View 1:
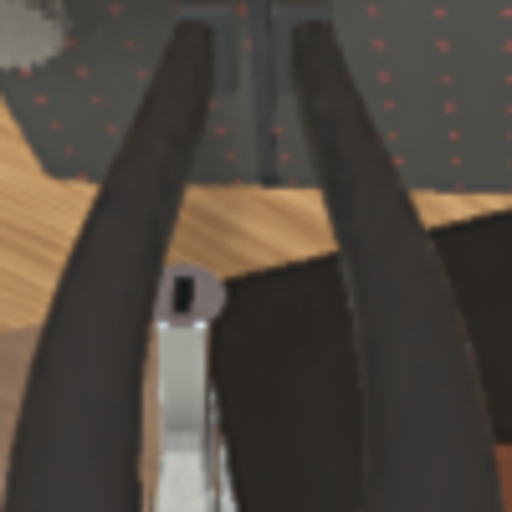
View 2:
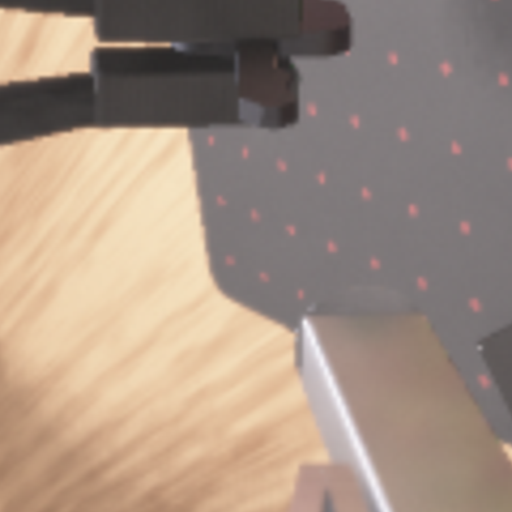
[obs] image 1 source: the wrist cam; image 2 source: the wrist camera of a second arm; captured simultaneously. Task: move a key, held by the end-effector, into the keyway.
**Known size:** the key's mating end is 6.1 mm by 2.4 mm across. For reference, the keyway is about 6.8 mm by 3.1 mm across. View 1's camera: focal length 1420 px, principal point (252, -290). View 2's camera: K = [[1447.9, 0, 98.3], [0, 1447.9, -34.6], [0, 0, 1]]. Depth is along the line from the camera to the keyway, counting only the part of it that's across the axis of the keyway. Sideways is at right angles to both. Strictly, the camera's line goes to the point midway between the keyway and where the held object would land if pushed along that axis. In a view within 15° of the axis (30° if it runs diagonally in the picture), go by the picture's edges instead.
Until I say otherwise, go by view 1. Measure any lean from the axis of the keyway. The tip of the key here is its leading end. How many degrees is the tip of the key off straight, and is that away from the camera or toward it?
8°, toward the camera
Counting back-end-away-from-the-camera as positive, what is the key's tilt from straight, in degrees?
8 degrees
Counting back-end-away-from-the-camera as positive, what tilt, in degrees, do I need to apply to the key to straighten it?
-8 degrees
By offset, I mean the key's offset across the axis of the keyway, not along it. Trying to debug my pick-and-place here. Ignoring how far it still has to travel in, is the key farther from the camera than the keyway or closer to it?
Closer
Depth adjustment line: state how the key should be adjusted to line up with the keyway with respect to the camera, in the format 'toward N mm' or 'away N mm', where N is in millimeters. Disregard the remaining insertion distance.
away 4.3 mm
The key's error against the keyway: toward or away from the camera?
Toward
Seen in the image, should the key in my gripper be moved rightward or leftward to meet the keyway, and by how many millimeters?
Leftward, 12.3 mm
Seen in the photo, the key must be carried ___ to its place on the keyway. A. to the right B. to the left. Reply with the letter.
B
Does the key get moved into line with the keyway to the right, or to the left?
left
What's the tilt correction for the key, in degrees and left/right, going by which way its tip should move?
3° left
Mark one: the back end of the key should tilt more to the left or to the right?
right
